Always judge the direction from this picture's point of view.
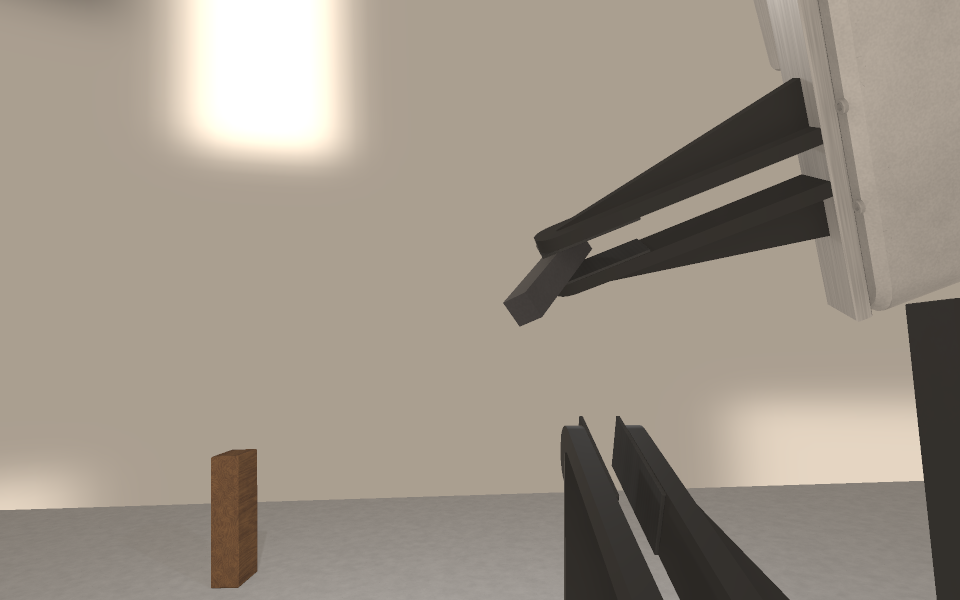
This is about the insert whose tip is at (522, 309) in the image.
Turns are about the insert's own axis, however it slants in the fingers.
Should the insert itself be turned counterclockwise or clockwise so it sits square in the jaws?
Clockwise
